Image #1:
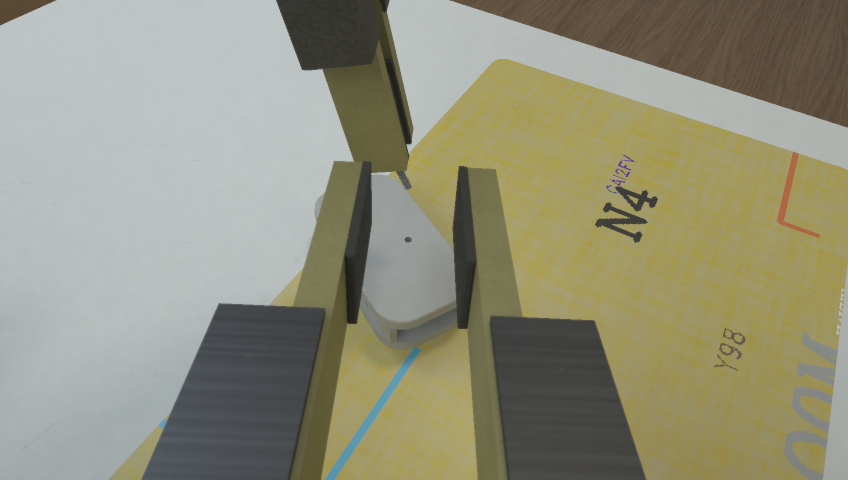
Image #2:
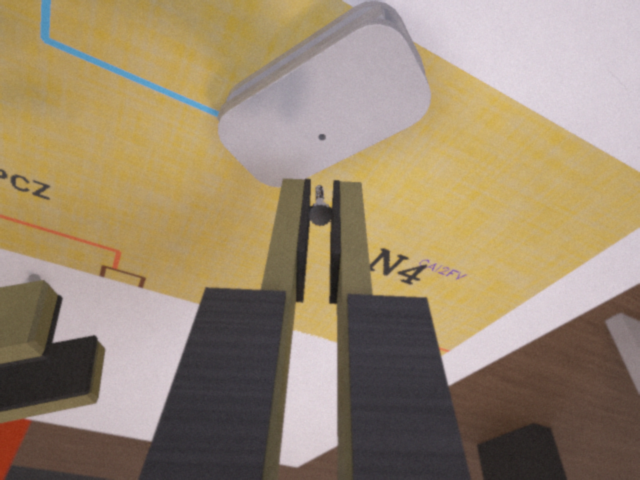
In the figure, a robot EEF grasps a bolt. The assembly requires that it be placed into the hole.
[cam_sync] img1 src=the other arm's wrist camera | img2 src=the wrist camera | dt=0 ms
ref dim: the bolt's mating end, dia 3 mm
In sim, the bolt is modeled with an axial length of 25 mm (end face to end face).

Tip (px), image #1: (408, 187)
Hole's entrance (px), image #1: (408, 239)
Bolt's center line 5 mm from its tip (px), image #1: (403, 178)
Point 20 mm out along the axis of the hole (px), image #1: (408, 207)
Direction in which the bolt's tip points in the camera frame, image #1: [0.36, 0.66, 0.66]
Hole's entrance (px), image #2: (322, 137)
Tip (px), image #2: (319, 188)
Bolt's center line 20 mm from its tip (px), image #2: (320, 209)
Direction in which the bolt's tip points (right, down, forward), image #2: [-0.03, -0.42, 0.90]
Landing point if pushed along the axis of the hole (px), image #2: (322, 137)
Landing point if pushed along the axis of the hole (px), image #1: (408, 239)

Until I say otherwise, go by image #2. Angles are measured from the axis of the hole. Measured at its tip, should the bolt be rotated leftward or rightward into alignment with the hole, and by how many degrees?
Rightward, 2°

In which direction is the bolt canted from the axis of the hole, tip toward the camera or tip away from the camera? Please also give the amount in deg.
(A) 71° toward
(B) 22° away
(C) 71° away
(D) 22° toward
B

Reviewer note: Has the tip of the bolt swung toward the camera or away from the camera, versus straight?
The tip has swung 22° away from the camera.

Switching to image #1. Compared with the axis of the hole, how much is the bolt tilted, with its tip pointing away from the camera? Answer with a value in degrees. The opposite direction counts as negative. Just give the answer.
-5

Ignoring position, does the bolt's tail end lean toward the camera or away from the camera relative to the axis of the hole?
Away
